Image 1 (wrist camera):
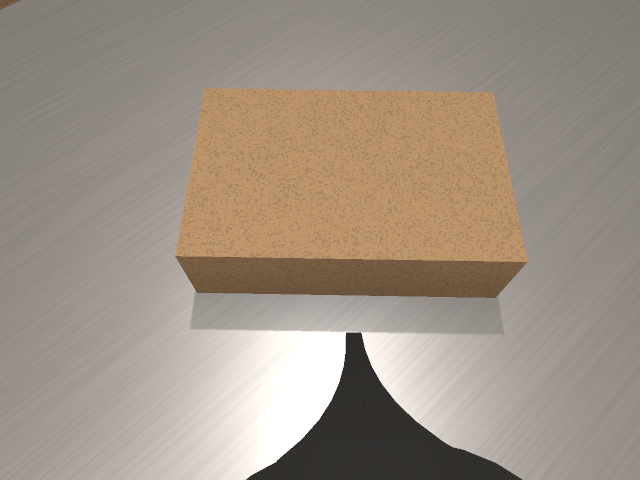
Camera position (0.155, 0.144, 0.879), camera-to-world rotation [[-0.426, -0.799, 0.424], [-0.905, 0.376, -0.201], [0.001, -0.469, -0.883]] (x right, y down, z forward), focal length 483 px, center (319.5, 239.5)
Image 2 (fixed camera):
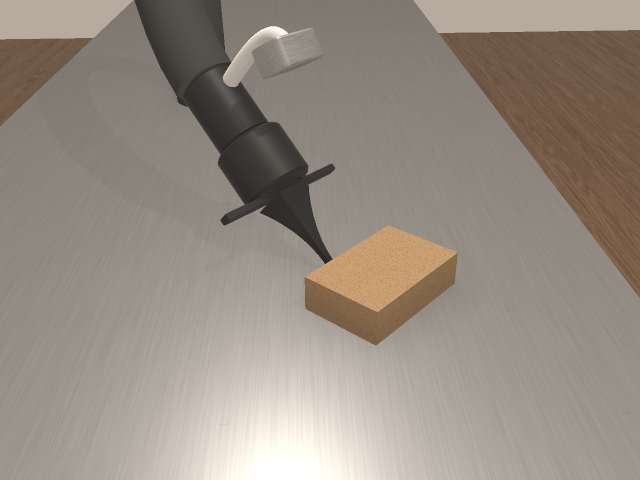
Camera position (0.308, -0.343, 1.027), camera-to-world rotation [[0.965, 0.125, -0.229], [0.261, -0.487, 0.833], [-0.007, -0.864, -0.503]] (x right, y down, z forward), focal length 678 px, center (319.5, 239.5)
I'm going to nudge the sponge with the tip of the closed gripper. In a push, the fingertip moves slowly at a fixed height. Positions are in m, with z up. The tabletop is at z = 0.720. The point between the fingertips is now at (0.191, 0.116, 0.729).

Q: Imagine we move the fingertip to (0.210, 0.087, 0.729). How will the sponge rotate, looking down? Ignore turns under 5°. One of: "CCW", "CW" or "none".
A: CCW
